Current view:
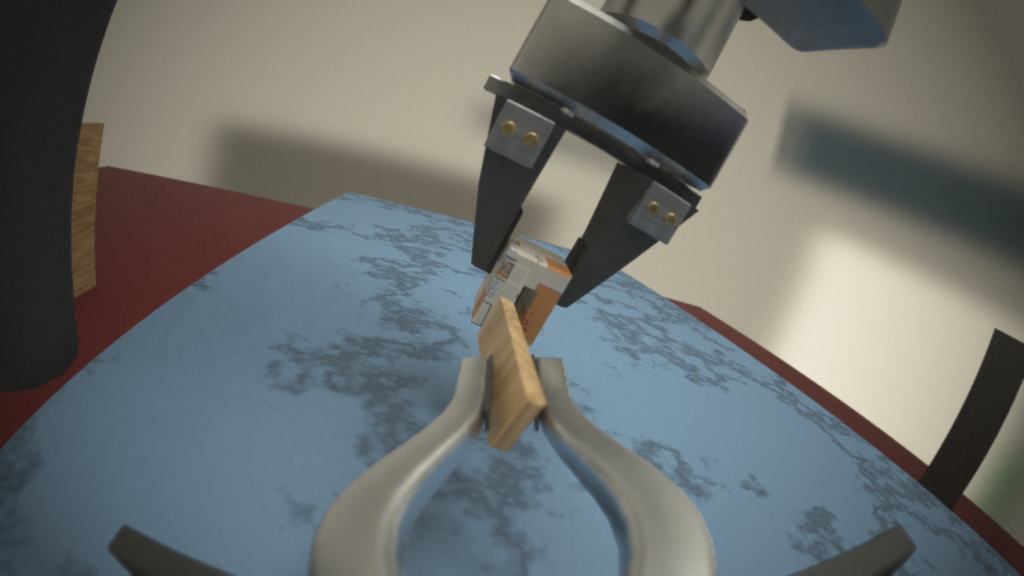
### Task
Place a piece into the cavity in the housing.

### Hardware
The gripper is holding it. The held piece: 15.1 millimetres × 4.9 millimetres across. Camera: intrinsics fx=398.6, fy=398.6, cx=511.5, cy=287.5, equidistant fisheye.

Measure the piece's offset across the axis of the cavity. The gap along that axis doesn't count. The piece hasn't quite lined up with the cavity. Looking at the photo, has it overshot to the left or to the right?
It has overshot to the left.
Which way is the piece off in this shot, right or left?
It's off to the left.
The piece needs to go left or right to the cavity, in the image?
Right
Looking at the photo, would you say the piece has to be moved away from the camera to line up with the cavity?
Yes
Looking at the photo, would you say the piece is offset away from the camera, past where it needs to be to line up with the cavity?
No
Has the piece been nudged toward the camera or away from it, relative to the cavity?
Toward it
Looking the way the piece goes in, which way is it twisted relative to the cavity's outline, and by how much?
Clockwise, 5°
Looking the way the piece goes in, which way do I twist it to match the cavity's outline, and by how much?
Counterclockwise, 5°
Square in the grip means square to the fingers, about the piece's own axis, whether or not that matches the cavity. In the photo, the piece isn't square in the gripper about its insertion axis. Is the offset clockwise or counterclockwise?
Clockwise
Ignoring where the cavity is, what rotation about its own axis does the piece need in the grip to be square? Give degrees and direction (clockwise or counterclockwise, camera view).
32° counterclockwise
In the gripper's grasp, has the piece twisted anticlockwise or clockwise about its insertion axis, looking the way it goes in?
Clockwise
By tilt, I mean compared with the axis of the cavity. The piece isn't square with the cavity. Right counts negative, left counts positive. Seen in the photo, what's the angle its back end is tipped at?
-5°
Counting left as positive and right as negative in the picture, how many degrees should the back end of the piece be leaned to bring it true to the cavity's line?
5°
